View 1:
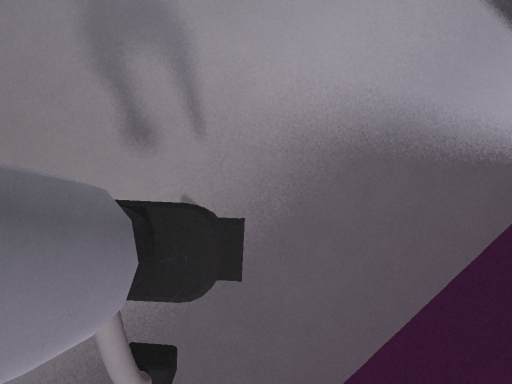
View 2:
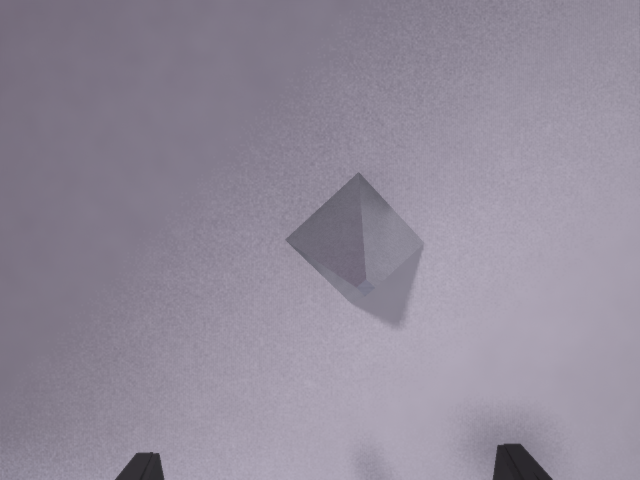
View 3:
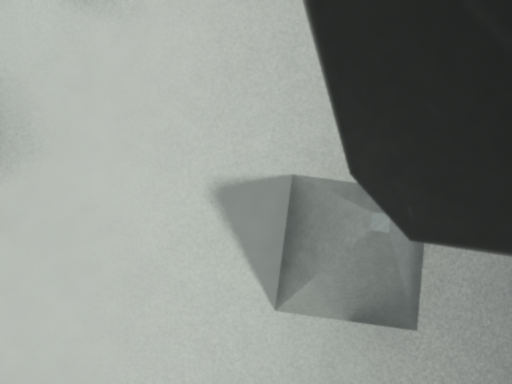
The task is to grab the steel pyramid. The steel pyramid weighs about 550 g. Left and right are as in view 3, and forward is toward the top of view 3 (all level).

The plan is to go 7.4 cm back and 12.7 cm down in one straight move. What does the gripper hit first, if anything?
Nothing
